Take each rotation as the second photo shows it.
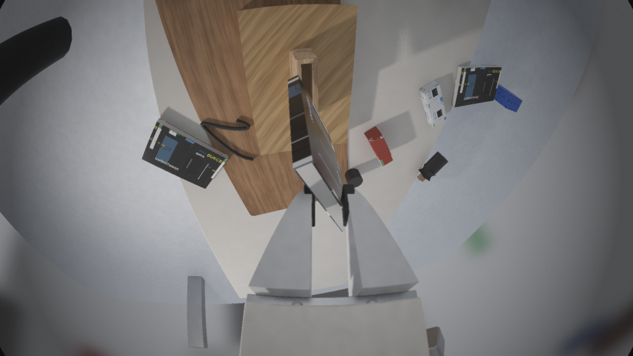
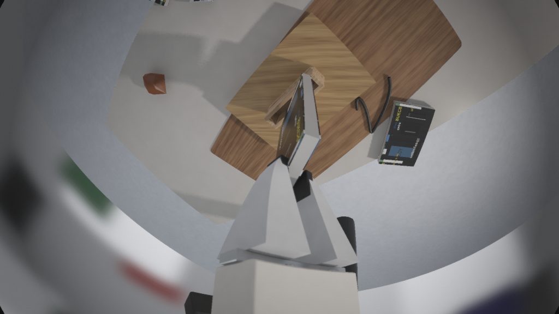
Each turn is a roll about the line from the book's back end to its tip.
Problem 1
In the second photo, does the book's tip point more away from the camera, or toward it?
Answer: Away
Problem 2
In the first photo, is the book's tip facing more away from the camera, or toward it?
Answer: Away
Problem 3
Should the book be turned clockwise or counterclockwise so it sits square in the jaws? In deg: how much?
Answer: Clockwise, 24°
